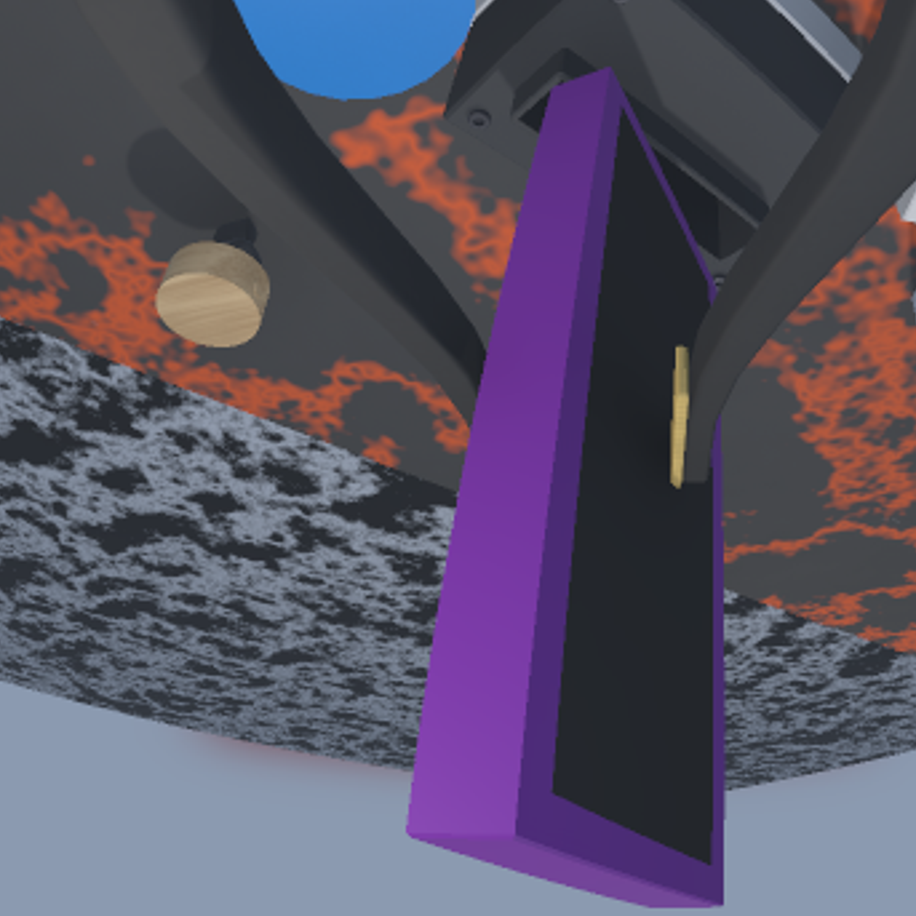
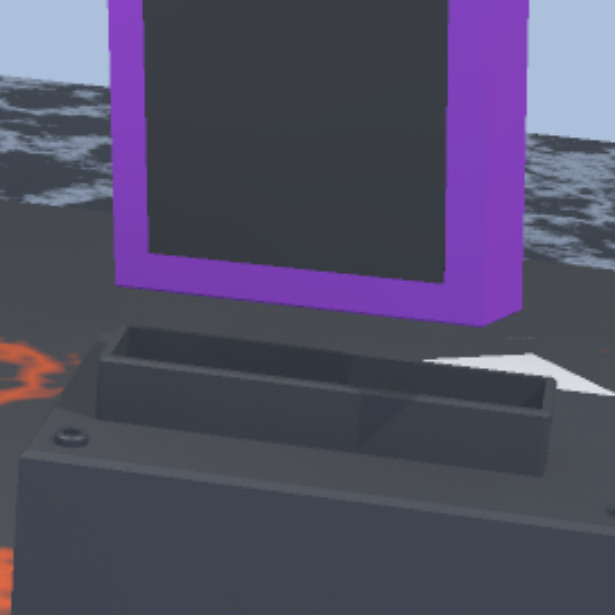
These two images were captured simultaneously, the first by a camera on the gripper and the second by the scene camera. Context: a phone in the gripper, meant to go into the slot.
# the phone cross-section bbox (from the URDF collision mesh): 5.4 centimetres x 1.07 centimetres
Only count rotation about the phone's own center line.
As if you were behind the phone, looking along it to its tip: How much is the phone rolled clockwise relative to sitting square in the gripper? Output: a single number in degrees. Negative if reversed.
-22.1

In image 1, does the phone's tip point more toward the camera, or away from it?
away
